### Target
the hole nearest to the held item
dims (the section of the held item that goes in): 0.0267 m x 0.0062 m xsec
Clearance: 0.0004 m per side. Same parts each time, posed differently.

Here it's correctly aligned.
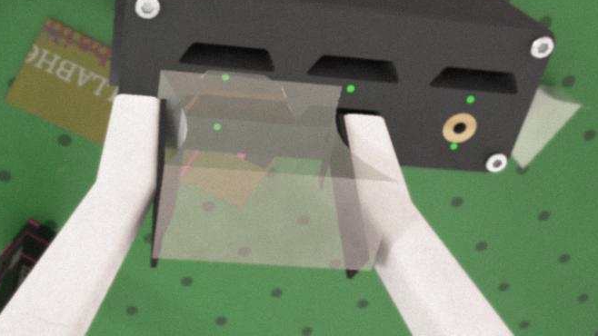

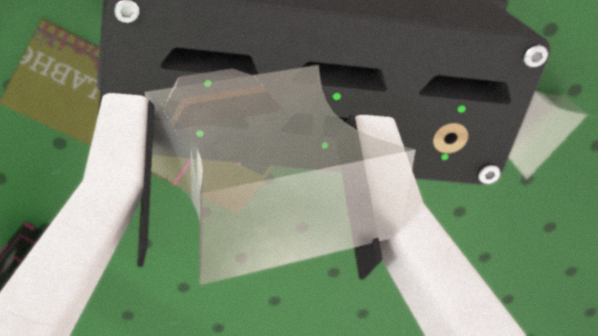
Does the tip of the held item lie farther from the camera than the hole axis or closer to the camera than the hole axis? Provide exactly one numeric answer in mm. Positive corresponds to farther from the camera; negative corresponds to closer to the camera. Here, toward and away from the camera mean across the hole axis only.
-0.5
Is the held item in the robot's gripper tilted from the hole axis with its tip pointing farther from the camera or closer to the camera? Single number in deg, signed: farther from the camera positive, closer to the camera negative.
-3
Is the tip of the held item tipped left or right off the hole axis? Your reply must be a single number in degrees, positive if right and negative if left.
-16
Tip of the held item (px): (206,80)

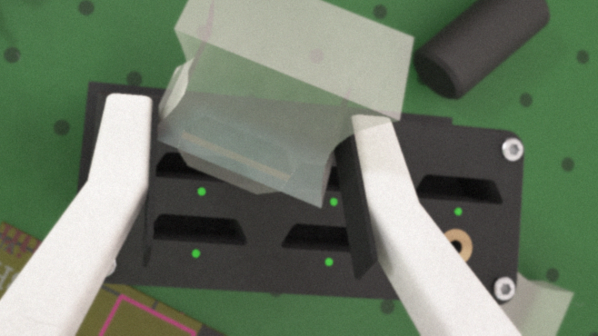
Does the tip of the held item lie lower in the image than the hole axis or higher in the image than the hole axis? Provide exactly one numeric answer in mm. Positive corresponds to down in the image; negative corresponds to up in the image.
+0.4
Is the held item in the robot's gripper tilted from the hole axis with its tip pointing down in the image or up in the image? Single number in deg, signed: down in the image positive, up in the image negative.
+31
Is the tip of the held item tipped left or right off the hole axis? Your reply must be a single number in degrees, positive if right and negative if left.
-4
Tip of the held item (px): (225,172)
